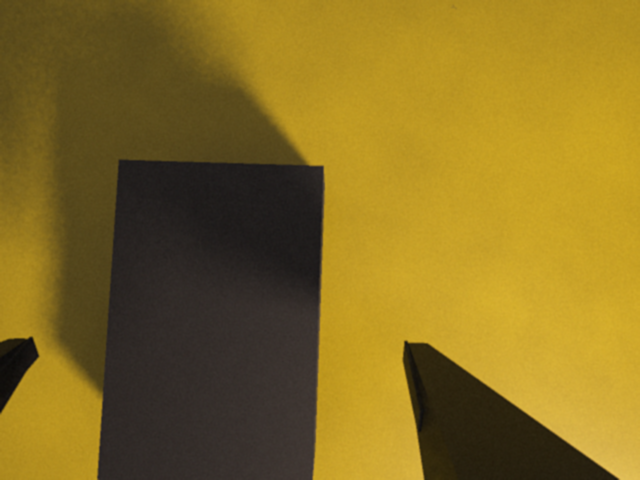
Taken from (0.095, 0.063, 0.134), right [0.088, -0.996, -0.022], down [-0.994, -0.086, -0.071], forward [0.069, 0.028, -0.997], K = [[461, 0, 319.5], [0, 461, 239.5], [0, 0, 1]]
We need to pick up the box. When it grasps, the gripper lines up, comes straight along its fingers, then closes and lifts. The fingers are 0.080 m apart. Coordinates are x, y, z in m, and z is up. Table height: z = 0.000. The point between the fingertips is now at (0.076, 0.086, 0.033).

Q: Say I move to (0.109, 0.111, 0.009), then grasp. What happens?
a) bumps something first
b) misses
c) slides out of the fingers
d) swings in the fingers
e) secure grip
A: a

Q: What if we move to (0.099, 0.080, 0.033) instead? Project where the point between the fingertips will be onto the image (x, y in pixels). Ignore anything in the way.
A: (253, 245)

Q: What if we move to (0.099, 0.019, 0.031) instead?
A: (530, 272)
